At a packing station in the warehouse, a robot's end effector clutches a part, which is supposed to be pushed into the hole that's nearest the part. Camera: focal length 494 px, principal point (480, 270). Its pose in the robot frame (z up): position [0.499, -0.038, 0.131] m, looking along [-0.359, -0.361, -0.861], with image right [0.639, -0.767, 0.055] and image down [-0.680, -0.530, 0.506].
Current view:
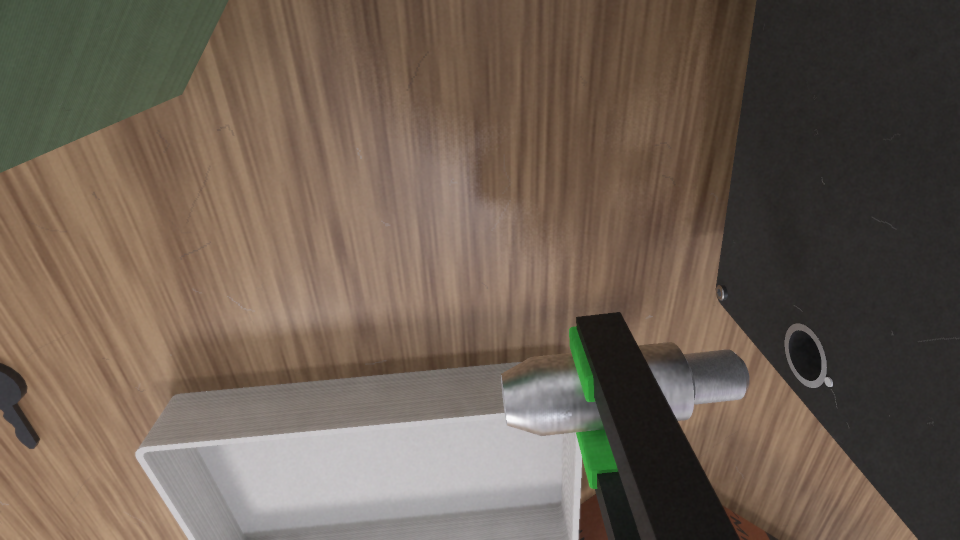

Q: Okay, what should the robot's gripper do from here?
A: Swing the part's rear end 2° to the far side, pivoting on its tip. Move the part 2.0 mm toward the top of the picture and 1.9 mm to the far side. Then slide it straight in.
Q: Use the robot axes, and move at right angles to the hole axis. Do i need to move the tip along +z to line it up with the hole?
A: No
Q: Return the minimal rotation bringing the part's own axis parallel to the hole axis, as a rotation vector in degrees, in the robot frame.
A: [-1, -1, 2]
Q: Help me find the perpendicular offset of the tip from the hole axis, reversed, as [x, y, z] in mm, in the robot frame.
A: [0.0, 0.0, -2.8]
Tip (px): (739, 373)
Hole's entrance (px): (804, 355)
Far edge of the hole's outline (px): (790, 357)
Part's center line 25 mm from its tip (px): (626, 385)
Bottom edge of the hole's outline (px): (812, 380)
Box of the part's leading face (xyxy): [730, 355, 749, 391]
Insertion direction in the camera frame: [0.99, -0.14, -0.02]
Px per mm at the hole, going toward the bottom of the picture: 4.7
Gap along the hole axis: 15.9 mm
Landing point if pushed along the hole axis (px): (812, 363)
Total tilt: 3°
